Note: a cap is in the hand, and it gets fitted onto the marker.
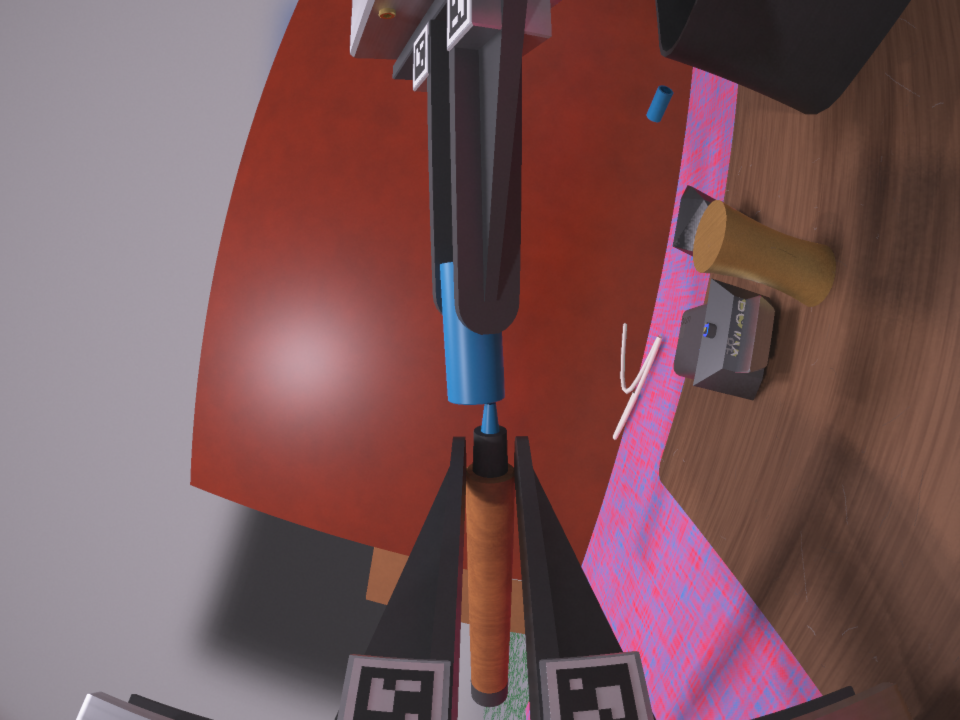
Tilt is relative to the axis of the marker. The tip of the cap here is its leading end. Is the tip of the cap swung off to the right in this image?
Yes.
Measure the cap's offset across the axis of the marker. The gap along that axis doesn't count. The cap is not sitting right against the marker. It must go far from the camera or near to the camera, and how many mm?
Far from the camera, by 1.6 mm.
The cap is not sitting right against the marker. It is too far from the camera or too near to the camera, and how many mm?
Too near to the camera, by 1.6 mm.
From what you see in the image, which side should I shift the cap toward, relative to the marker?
The right
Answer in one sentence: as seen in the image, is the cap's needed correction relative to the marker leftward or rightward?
Its needed correction is rightward.
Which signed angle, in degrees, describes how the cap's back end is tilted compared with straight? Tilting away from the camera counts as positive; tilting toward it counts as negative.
+8°
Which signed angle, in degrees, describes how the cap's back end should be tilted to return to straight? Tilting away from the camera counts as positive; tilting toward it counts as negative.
-8°
